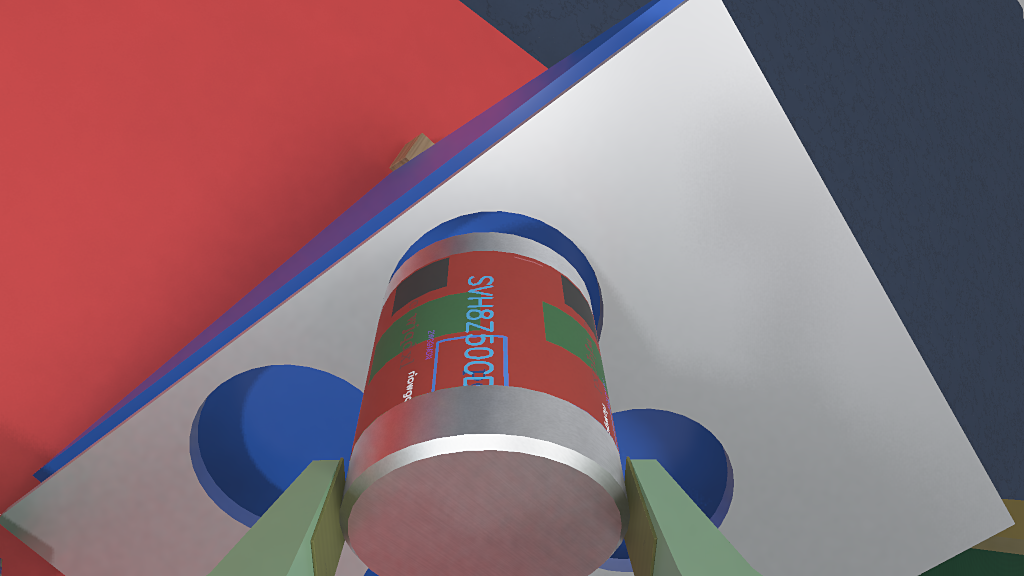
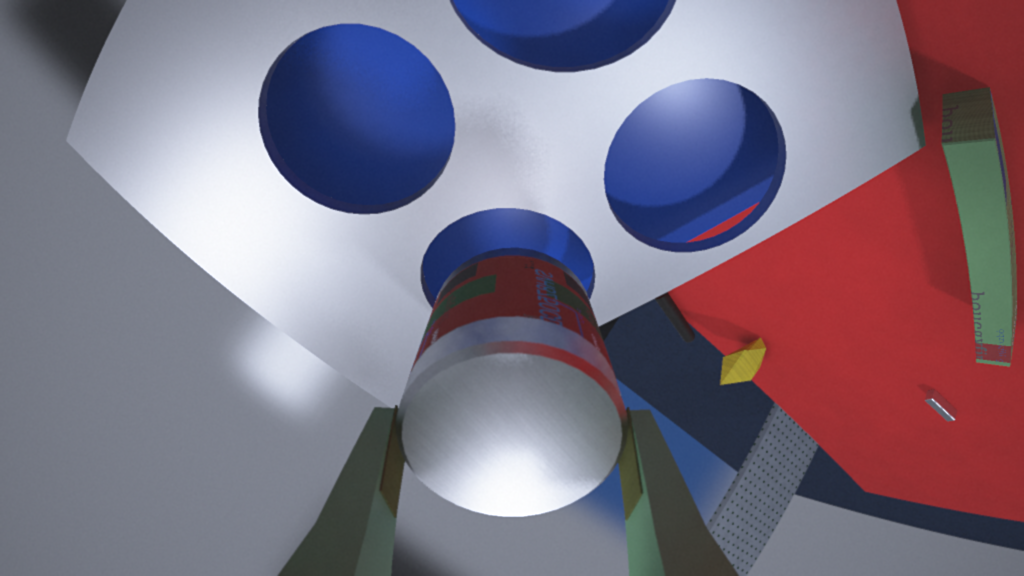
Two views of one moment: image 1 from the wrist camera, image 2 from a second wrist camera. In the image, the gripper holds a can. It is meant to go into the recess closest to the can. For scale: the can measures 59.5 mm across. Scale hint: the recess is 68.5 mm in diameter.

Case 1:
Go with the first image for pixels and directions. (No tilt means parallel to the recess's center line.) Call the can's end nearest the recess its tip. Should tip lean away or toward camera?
away
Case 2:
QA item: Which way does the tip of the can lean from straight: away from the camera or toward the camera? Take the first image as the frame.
The tip leans 18° toward the camera.
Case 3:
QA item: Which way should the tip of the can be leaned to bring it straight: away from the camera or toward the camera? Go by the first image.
The tip should be leaned 18° away from the camera.
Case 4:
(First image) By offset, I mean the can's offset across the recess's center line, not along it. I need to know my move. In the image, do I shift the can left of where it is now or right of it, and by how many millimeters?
Right of it, 2.0 mm
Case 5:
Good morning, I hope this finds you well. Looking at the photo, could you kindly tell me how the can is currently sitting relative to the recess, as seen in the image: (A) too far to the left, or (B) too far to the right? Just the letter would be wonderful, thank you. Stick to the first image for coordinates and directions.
A
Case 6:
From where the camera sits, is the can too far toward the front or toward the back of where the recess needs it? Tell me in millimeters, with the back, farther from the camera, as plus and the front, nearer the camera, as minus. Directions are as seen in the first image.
-6.9 mm
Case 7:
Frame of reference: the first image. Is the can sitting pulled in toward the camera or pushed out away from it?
Pulled in toward the camera, 6.9 mm.
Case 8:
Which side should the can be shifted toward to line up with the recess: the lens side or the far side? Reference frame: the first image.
the far side
